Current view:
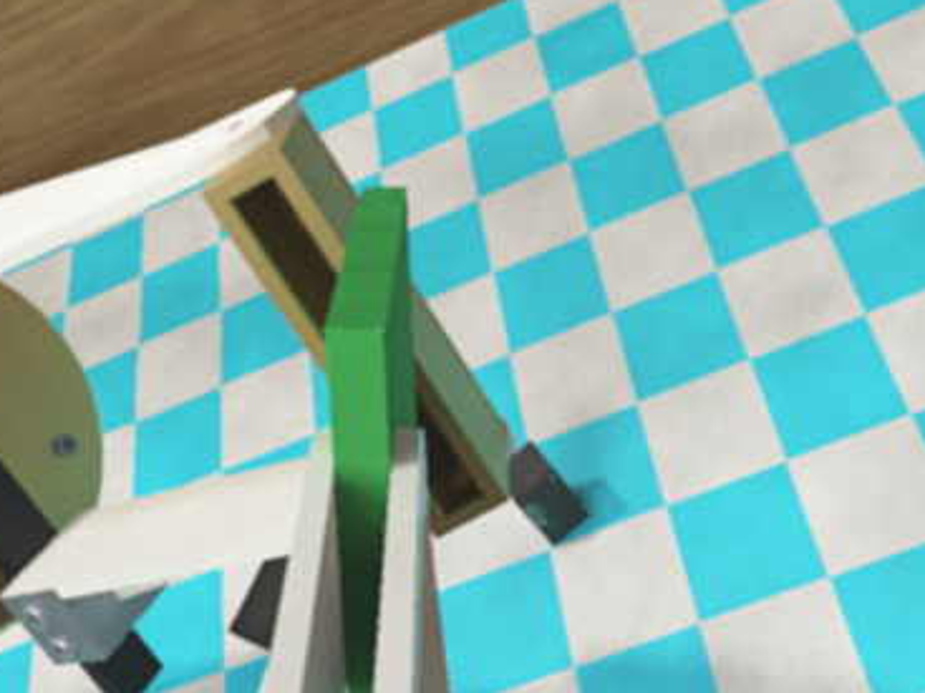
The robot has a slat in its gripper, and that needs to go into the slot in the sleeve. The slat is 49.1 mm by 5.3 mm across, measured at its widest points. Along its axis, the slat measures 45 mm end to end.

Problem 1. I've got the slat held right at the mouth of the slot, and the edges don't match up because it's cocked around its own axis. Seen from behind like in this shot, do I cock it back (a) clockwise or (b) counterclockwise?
b
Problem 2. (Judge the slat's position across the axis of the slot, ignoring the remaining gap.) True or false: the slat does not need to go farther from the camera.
True
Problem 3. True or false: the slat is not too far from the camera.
False
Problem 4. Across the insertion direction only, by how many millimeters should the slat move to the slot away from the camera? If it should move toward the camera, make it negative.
-1.9 mm
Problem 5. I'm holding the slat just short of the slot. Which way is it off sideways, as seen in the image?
Right.
